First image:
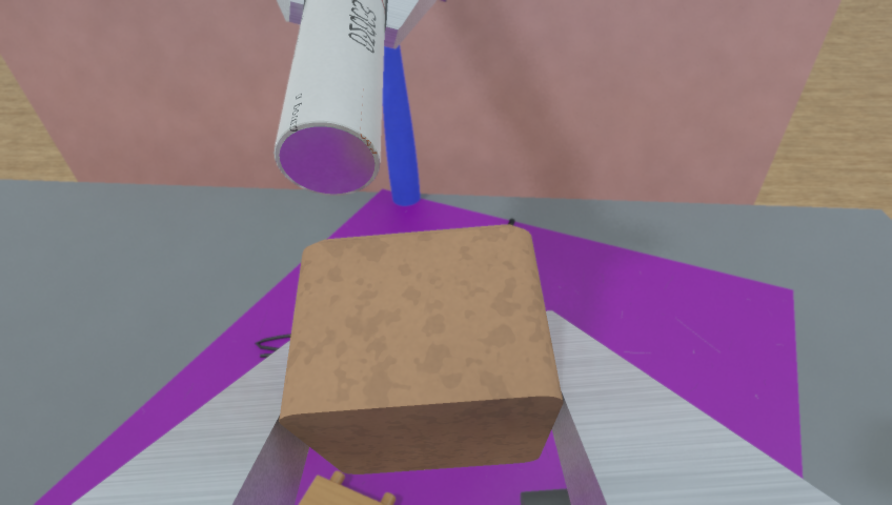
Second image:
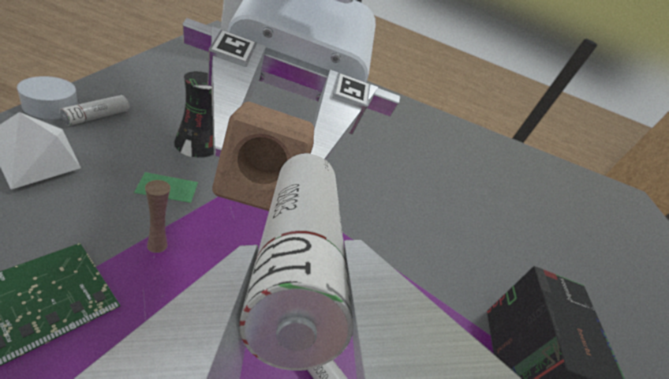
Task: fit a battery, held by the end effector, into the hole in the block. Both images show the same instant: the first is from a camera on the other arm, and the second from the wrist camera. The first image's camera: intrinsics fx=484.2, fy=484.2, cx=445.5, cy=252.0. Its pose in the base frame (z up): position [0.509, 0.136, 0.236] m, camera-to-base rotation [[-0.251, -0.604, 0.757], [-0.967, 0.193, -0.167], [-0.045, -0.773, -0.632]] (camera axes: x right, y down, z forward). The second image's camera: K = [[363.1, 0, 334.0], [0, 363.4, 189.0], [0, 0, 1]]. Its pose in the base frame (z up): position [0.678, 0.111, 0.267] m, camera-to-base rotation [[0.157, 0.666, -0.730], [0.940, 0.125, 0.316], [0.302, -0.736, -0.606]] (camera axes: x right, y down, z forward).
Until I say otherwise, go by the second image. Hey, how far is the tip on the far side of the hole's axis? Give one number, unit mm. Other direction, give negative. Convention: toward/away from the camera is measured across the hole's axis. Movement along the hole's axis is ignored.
-6.1
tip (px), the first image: [328, 162]
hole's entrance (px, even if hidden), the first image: [427, 278]
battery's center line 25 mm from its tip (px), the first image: [338, 76]
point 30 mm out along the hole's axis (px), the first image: [422, 149]
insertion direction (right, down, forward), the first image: [0.05, 0.82, -0.57]
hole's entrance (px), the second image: [261, 162]
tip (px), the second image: [307, 180]
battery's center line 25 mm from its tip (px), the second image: [304, 215]
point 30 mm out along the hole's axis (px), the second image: [247, 195]
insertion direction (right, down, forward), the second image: [-0.04, -0.39, 0.92]
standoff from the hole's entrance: 21.3 mm
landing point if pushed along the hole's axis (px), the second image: [308, 159]
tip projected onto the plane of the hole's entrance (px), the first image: [316, 263]
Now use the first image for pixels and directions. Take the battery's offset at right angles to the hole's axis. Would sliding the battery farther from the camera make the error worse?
No
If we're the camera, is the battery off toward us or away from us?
toward us
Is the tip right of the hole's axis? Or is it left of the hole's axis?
left
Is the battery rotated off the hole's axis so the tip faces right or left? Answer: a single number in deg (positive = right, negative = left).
0
